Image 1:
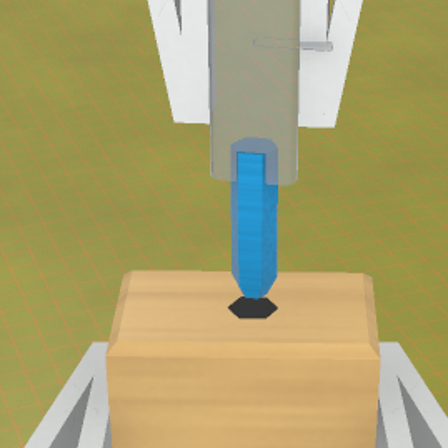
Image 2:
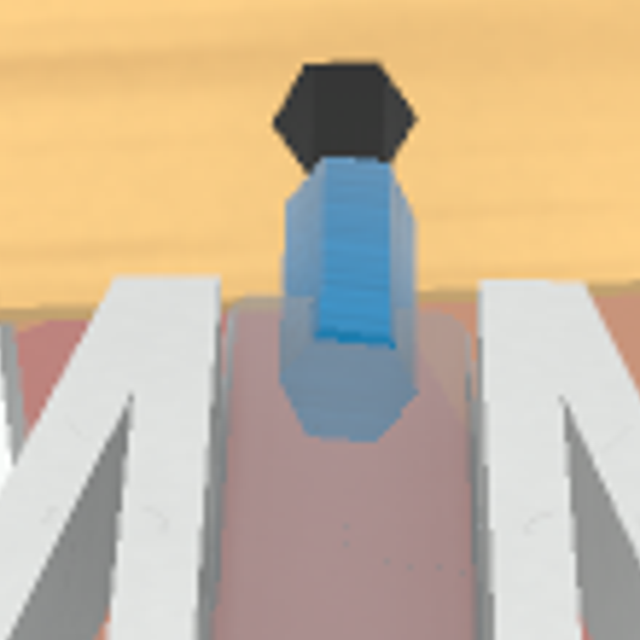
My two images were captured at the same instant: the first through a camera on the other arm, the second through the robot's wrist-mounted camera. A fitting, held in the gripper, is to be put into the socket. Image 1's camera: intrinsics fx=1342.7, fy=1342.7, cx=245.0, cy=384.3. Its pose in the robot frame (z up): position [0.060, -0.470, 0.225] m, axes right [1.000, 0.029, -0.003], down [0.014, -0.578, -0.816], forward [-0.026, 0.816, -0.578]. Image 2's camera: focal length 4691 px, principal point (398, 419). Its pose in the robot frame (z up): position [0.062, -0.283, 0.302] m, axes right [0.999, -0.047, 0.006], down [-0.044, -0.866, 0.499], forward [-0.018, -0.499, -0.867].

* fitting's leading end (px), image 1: (254, 292)
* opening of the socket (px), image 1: (252, 307)
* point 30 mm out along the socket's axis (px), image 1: (253, 8)
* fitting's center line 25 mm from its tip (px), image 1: (254, 42)
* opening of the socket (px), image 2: (344, 120)
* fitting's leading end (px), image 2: (350, 187)
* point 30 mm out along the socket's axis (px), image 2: (337, 530)
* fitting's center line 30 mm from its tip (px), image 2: (345, 614)
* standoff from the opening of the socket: 2.5 mm
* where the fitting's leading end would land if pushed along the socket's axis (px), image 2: (350, 157)
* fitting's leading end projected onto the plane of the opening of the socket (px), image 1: (254, 315)
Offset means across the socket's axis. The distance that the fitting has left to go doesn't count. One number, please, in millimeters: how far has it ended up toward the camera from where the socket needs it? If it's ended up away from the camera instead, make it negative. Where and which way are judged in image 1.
+1.4 mm
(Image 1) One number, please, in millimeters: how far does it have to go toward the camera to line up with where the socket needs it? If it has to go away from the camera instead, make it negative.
-1.4 mm
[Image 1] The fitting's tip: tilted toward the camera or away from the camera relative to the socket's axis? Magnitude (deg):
0°
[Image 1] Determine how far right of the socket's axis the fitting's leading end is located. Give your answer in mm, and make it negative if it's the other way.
0.1
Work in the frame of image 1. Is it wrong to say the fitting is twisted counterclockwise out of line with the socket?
Yes
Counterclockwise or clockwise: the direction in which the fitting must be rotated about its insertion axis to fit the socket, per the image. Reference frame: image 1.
counterclockwise
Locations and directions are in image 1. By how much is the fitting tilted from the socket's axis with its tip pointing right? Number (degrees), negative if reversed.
0
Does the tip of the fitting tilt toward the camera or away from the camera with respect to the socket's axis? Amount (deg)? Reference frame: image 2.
0°
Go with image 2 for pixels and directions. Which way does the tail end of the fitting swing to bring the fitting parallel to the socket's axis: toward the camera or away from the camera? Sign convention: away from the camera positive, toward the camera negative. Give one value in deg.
0
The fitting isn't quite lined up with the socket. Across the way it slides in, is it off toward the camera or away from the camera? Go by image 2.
away
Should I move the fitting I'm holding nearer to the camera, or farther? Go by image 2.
I should move it nearer.
